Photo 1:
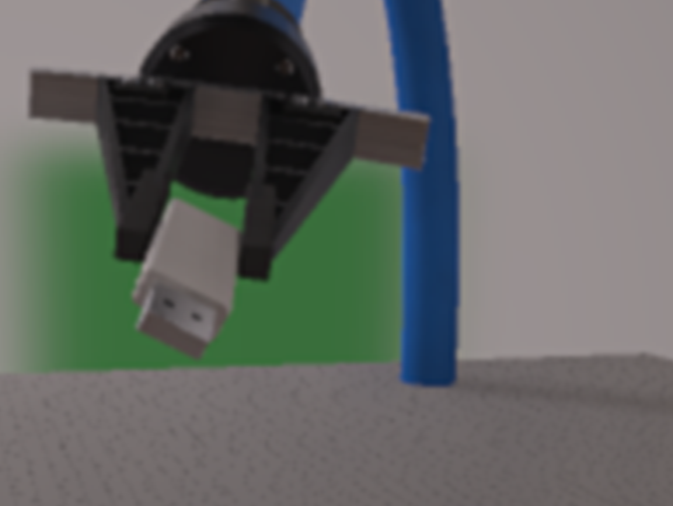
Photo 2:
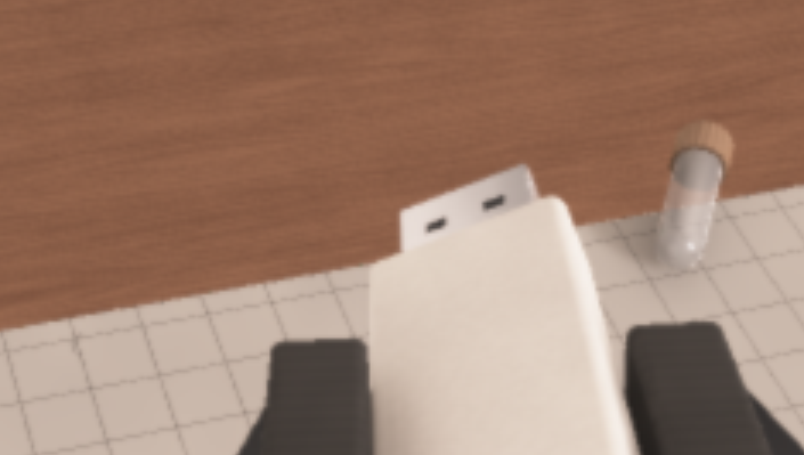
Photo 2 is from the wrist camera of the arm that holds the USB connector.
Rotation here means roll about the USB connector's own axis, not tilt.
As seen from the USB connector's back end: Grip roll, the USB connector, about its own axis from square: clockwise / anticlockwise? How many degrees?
Anticlockwise, 20.2 degrees
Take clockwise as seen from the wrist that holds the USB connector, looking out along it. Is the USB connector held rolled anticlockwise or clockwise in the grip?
Anticlockwise
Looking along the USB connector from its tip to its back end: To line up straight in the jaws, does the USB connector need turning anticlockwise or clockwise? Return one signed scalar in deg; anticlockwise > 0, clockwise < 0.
20.2
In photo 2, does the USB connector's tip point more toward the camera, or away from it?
Away
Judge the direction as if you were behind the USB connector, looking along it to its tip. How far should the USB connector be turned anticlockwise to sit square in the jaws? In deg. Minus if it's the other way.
-20.2
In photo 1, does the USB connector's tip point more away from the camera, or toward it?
Toward
